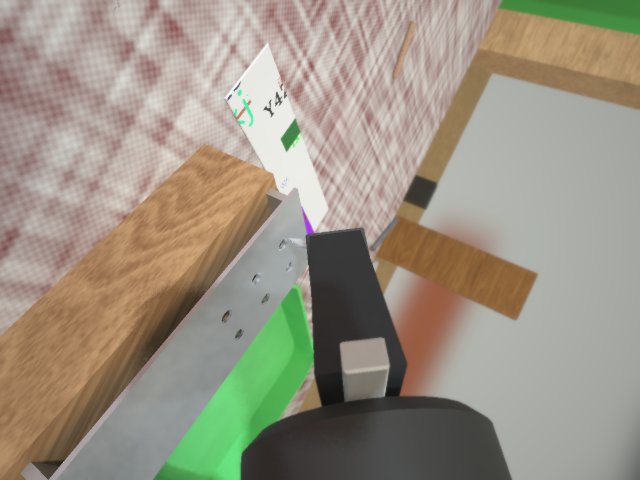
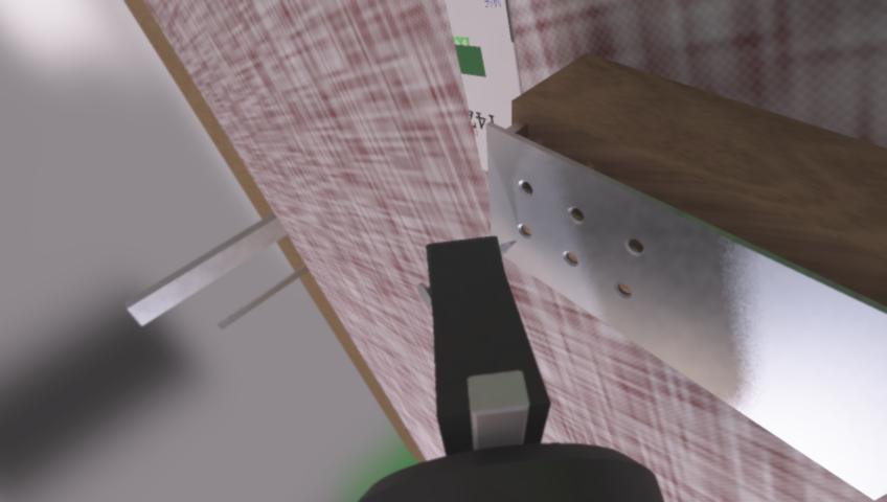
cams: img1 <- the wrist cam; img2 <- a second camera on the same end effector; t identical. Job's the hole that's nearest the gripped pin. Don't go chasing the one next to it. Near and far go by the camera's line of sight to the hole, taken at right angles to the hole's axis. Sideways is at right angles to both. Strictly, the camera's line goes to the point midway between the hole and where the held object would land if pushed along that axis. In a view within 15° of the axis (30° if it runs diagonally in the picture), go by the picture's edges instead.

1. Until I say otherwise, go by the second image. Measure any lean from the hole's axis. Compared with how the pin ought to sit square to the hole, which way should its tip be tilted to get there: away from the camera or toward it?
Away from the camera
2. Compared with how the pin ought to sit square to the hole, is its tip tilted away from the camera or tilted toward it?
Toward it
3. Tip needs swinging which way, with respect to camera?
Away from the camera.
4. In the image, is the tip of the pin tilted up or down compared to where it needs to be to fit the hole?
down
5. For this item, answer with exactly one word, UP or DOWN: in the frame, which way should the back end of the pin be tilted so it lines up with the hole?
DOWN
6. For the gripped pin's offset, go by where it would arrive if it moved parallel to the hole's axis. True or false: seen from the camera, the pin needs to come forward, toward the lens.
True
